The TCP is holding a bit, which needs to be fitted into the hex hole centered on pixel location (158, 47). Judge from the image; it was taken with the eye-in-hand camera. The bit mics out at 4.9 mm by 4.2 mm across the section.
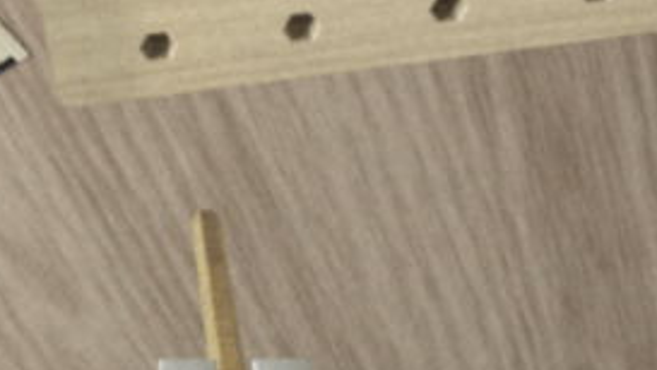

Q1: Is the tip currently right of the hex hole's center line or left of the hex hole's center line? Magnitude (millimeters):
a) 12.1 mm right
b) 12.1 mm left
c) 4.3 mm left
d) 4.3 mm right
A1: d
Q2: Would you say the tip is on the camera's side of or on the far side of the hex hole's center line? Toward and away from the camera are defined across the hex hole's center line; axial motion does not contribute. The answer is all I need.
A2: Far side
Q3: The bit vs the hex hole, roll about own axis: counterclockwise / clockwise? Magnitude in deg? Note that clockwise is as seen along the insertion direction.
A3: Clockwise, 9°
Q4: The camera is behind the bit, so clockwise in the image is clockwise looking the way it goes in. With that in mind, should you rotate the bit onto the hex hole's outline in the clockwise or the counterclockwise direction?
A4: Rotate it in the counterclockwise direction.
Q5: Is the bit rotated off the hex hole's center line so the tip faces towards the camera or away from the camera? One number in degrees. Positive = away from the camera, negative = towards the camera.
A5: 7
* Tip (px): (206,220)
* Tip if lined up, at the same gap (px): (160,67)
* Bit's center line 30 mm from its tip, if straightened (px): (224,355)
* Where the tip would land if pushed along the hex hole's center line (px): (202,197)
